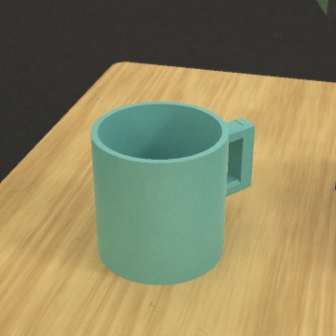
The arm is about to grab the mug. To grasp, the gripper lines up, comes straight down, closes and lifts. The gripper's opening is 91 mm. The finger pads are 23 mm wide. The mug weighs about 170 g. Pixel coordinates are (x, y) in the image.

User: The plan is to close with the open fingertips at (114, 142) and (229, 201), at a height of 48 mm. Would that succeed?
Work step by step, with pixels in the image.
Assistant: Way in: clear.
The fingers overlap it by 27 mm from their tips.
Width at the pads: 72 mm
Once gripped, the pads press on it head-on.
Weight: about 170 g
Center of mass: (169, 195), 2 mm horizontally from the middle of where it's gripped
The pads can hold that.
Answer: Yes.
